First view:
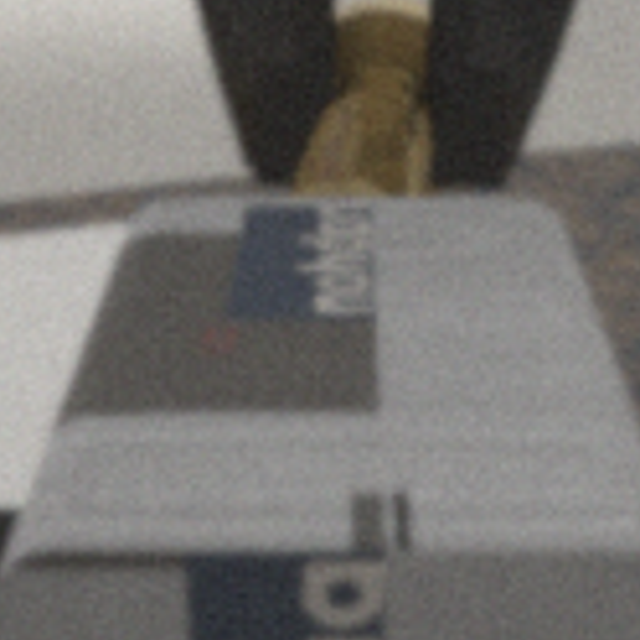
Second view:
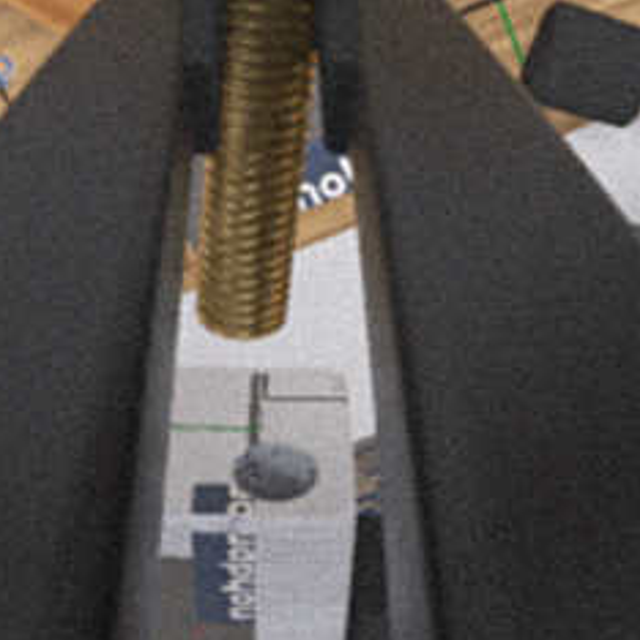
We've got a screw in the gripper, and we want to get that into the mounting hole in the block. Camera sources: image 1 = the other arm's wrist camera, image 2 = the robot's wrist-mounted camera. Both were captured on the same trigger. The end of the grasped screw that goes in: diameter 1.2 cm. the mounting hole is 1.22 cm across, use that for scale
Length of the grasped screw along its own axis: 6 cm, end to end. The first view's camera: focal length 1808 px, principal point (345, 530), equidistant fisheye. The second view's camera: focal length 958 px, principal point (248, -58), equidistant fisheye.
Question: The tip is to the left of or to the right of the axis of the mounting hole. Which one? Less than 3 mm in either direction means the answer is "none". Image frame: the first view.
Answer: left
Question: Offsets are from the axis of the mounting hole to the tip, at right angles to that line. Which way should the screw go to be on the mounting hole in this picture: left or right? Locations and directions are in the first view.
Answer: right
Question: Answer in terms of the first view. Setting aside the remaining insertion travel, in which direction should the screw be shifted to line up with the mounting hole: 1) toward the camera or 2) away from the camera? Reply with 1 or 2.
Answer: 1
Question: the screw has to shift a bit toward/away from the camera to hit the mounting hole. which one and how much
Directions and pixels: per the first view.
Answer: toward, 2.3 mm
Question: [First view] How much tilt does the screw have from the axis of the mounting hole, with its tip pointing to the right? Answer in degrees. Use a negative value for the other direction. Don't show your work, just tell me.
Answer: -5
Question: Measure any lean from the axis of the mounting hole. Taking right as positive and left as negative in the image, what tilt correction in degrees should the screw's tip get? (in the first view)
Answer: 5°
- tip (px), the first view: (343, 246)
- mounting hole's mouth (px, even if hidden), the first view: (409, 326)
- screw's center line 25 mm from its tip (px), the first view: (366, 169)
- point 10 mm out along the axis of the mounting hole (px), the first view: (404, 281)
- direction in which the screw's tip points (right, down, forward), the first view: [-0.09, 0.45, -0.89]
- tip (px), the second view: (240, 315)
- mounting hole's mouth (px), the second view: (276, 471)
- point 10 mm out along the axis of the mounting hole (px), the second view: (276, 421)
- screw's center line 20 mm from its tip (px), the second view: (253, 181)
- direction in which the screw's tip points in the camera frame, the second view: [-0.08, 0.96, 0.25]
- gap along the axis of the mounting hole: 26.6 mm
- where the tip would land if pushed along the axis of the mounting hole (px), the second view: (243, 458)
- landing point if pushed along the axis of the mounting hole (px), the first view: (343, 360)
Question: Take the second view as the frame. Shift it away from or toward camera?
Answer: Toward
